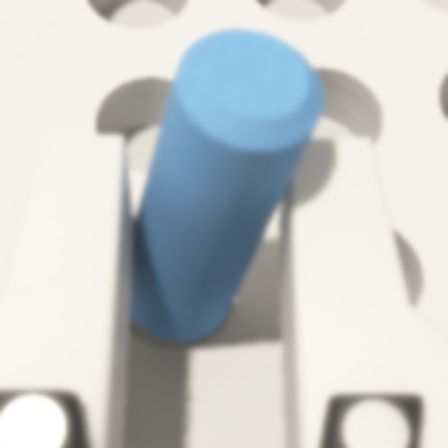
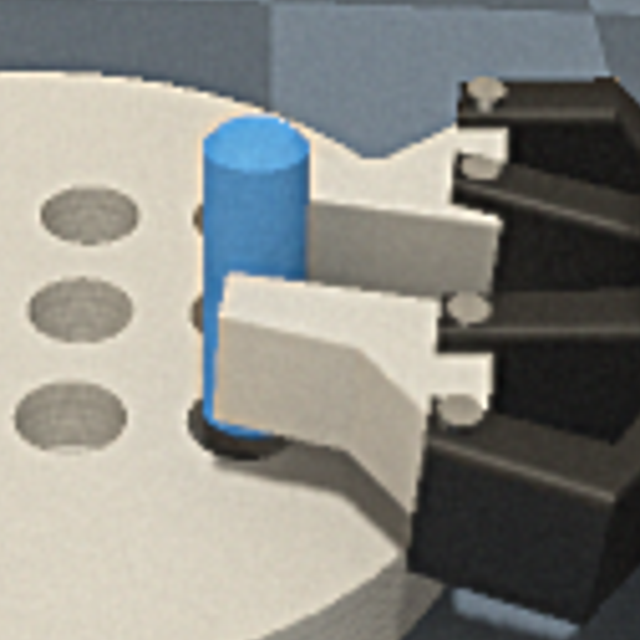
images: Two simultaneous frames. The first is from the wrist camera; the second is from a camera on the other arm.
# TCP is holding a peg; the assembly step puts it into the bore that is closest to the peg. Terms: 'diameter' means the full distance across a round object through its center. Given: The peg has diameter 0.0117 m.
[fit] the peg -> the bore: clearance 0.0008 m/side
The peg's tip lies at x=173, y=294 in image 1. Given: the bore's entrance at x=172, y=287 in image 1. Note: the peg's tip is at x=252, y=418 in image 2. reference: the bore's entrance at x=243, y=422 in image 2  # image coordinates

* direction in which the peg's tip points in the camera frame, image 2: [0.00, 0.90, 0.43]
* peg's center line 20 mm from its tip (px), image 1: x=211, y=192
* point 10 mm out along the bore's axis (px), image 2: x=246, y=356
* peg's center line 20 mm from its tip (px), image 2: x=254, y=270

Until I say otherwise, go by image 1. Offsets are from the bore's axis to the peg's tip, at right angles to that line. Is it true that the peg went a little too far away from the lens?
No

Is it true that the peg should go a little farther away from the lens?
Yes

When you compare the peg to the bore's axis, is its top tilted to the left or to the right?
right

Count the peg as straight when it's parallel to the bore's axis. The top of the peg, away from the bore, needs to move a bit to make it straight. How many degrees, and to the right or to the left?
6° to the left
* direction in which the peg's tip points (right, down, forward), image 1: [-0.20, 0.58, 0.79]
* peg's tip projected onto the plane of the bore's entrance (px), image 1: x=172, y=297

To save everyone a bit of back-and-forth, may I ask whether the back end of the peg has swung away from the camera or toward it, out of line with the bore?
Away

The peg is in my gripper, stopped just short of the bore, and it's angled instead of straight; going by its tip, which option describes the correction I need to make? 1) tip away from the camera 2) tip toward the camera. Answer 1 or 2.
1
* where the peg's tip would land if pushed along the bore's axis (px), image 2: x=252, y=423

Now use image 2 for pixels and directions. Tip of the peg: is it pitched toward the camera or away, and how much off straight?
Toward, 7°

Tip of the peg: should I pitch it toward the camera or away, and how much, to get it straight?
Away, 7°

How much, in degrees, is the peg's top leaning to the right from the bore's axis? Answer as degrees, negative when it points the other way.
-2

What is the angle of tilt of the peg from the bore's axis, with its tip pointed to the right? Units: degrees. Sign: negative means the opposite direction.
2
